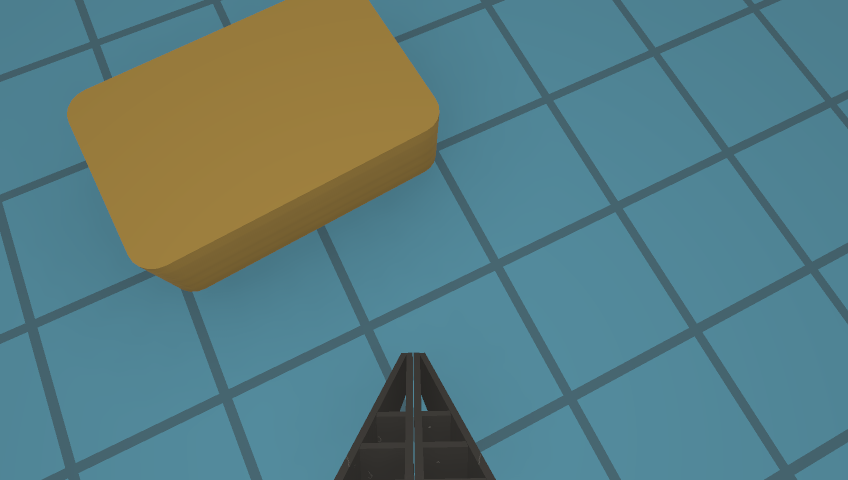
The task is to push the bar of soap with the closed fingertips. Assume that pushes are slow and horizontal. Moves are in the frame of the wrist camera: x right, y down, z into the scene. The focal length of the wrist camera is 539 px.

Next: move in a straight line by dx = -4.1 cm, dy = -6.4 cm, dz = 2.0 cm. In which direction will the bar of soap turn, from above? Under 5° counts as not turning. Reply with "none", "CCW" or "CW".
none

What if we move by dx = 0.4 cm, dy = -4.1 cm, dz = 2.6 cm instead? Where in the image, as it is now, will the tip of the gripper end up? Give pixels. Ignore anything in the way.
(426, 218)

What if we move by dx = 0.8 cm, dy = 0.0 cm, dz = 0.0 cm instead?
(443, 371)
